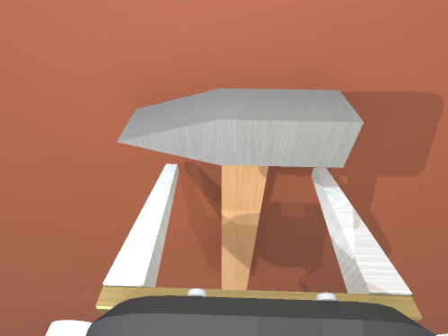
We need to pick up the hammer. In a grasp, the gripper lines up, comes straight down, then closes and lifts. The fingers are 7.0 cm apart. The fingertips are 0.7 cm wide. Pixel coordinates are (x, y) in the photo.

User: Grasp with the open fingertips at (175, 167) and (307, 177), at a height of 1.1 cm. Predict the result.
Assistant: It's held firmly, and lifts cleanly.
